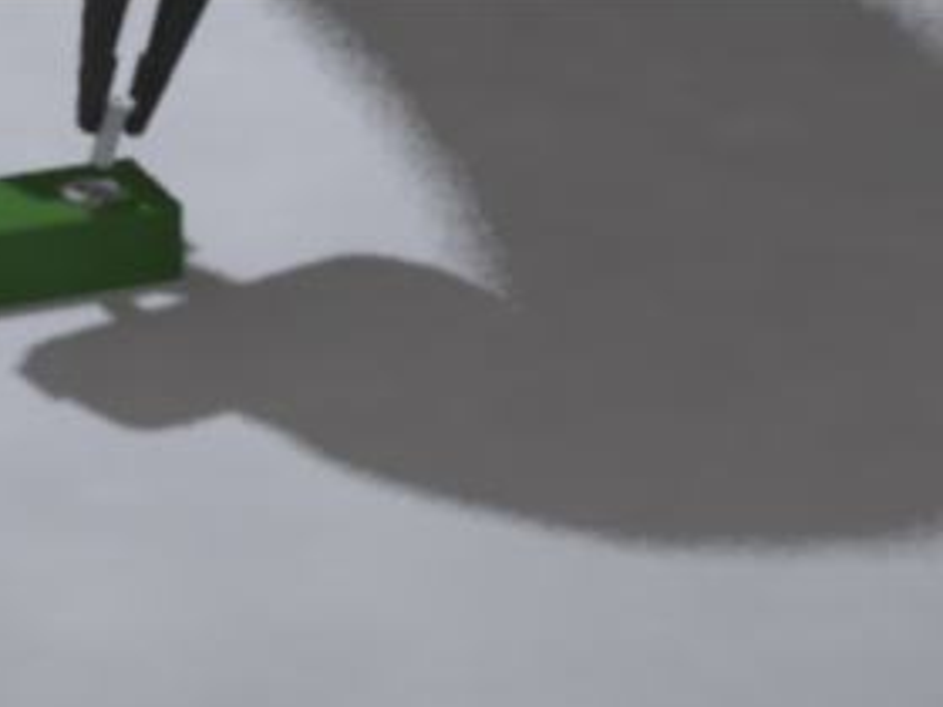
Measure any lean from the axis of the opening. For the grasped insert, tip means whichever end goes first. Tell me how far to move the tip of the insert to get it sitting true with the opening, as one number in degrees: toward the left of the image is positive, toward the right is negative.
-16°
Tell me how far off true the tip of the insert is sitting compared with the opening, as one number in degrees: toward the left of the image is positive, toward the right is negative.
16°
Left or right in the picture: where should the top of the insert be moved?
Left
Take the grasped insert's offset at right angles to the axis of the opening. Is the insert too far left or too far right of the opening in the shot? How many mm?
Right, 3.0 mm
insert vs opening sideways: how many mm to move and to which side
3.0 mm, left
